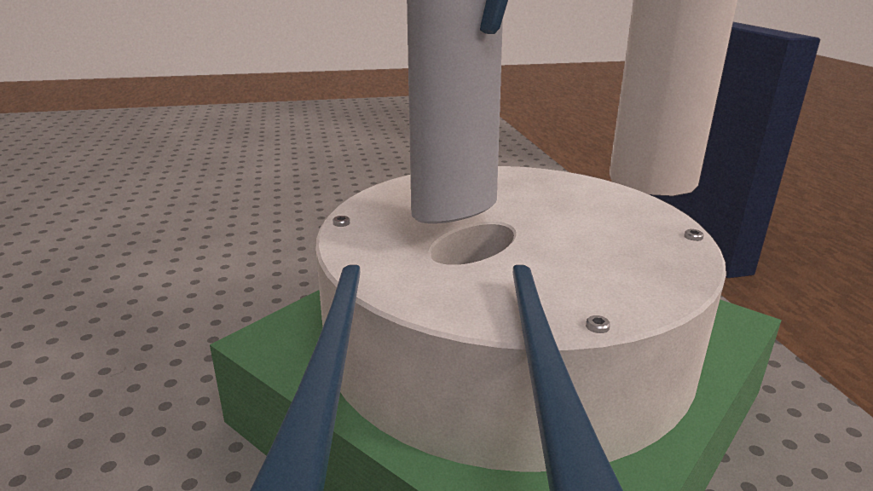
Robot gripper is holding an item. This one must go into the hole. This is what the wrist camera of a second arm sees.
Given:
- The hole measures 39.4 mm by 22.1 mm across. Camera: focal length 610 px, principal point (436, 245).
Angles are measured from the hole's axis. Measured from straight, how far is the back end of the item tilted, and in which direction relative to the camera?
5°, away from the camera

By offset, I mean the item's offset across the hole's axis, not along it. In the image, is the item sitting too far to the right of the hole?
No
